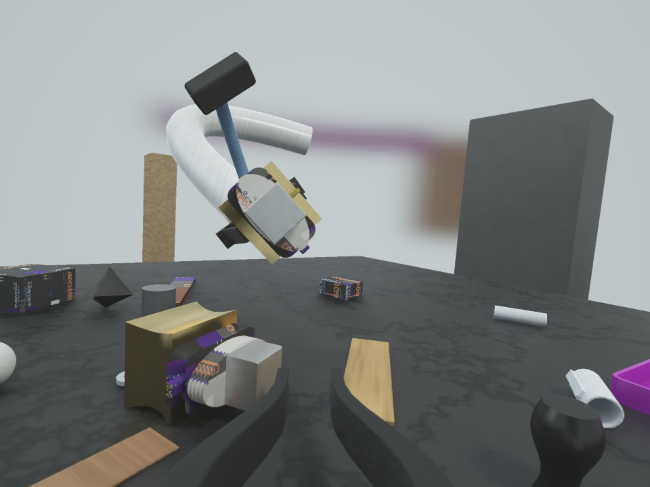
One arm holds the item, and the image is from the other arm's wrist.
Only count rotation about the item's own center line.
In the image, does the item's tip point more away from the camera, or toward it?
Toward

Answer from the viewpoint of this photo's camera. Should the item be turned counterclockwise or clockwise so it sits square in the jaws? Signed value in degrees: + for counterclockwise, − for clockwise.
-6

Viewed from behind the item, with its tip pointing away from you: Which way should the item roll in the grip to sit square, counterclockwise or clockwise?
Counterclockwise
